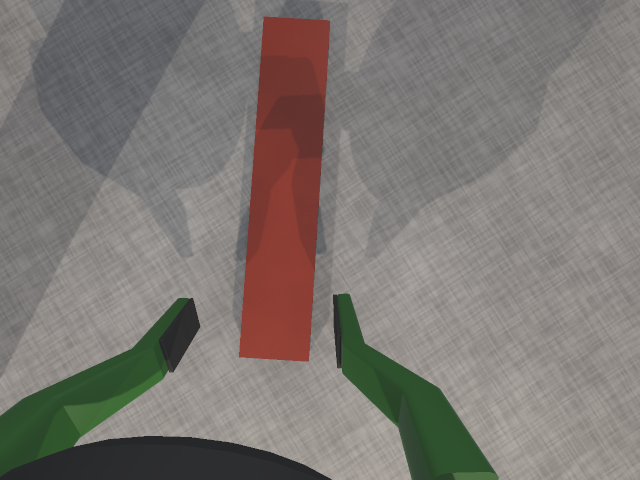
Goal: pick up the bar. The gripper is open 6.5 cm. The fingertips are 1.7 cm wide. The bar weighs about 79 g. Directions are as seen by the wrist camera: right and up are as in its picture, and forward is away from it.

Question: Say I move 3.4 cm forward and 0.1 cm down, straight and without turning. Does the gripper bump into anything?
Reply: Yes

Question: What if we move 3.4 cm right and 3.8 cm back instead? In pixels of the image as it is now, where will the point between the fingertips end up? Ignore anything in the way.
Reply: [343, 341]
